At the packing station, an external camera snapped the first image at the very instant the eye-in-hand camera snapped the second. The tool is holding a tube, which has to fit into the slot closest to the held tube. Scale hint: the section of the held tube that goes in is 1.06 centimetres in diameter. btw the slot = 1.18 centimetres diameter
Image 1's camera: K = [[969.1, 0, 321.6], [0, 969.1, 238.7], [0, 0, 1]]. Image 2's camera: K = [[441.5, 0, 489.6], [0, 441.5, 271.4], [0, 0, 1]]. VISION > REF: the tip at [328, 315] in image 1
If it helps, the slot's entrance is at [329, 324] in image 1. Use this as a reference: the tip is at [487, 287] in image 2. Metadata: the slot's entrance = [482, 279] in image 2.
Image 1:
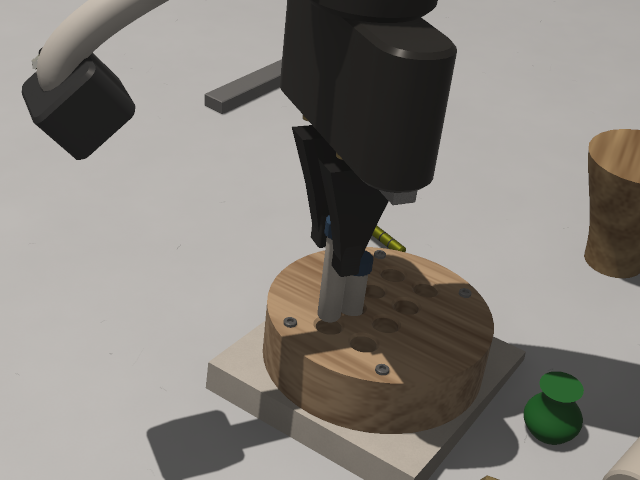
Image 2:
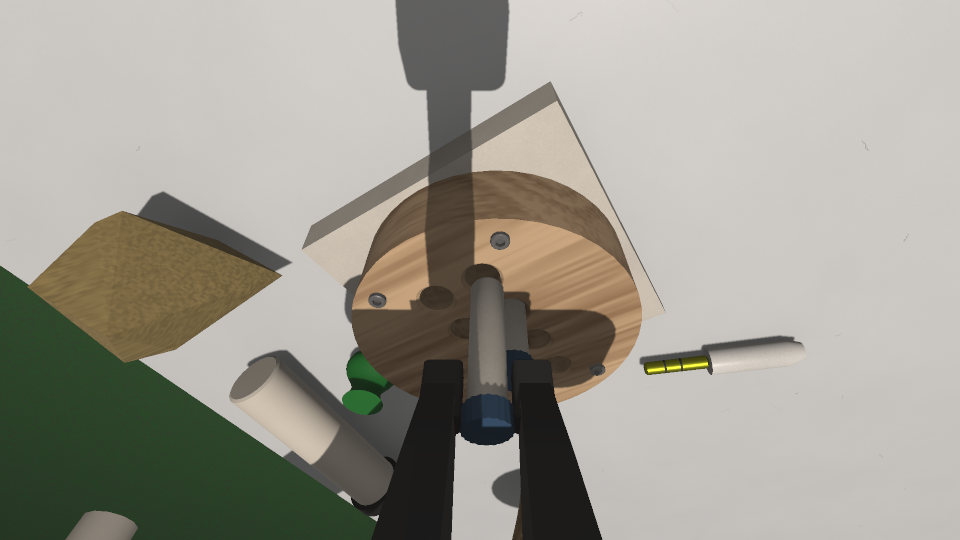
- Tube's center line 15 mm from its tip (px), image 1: [332, 288]
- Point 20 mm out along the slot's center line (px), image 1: [333, 288]
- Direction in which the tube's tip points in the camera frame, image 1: [-0.10, 0.85, 0.52]
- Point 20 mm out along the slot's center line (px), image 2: [481, 325]
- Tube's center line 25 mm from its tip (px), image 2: [487, 349]
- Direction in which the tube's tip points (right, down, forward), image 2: [-0.01, -0.66, 0.75]
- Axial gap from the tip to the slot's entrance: 3.8 mm
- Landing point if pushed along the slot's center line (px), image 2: [487, 279]
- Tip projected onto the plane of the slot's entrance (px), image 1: [327, 322]
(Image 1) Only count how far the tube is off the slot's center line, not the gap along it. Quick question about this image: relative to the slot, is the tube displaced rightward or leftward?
It's displaced leftward.
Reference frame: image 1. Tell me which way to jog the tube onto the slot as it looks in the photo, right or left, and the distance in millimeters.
Right, 0.6 millimeters
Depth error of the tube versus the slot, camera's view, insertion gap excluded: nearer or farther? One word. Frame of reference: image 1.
farther
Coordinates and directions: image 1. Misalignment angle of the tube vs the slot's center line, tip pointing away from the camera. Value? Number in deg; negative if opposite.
0
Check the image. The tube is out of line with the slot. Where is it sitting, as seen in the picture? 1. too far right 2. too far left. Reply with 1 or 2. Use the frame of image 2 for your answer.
1
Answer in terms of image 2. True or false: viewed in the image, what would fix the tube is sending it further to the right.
False
